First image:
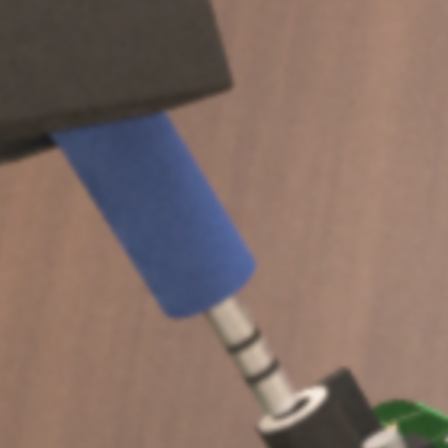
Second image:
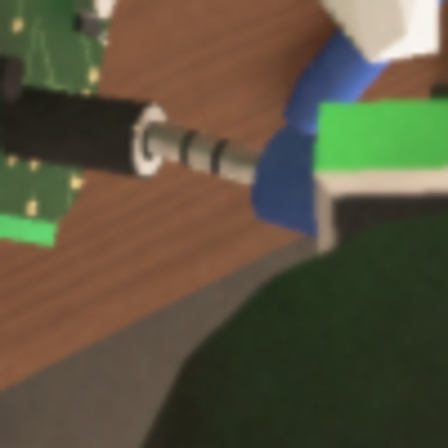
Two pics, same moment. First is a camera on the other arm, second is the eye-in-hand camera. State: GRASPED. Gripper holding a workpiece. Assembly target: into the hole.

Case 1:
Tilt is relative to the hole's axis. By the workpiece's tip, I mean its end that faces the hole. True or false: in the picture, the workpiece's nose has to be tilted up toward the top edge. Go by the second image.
False
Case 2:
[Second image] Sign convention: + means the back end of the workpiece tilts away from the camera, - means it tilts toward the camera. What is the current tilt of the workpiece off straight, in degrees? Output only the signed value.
-2.9
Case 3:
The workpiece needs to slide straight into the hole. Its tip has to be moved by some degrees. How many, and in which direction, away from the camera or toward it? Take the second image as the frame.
2.9 degrees, toward the camera.
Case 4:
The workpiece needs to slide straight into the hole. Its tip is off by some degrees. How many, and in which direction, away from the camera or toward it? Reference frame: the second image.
2.9 degrees, away from the camera.
